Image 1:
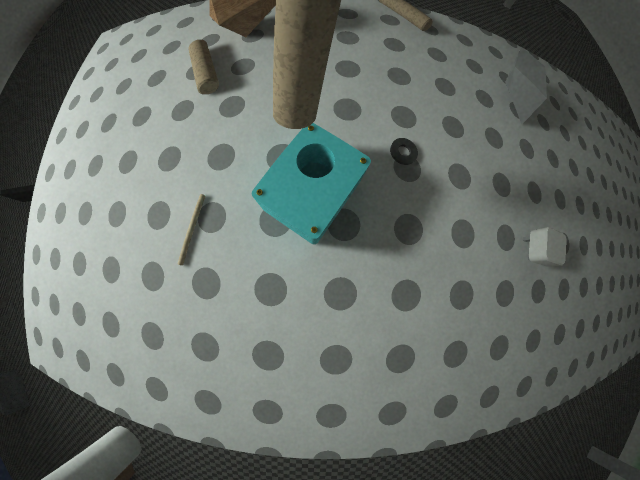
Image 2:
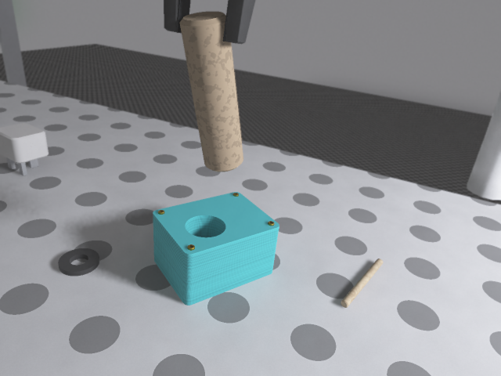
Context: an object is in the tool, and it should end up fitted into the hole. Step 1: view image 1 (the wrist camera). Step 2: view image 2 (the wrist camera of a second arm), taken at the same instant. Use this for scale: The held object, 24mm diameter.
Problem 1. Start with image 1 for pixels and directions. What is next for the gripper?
Swing the object's back end 7 degrees left and 11 degrees toward the camera, pivoting on its leading end. Move the object 12 mm right and 5 mm toward the camera. Then push it straight in.
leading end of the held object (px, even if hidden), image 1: x=294, y=115
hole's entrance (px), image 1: x=315, y=160
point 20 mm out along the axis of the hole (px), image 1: x=316, y=148
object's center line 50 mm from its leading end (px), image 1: x=303, y=38
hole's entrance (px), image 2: x=205, y=225
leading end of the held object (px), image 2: x=224, y=163
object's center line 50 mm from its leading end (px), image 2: x=213, y=83
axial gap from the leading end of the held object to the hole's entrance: 52 mm
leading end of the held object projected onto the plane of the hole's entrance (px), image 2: x=219, y=234
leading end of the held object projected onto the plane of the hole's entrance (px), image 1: x=298, y=154
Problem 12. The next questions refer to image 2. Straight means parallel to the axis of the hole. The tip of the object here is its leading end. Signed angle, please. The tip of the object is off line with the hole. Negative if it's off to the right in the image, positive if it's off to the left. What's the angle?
-10°
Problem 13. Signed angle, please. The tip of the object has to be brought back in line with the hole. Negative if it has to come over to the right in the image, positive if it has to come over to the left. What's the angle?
10°
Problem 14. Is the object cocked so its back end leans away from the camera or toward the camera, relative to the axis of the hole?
toward
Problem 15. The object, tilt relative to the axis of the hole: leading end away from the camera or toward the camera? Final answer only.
away
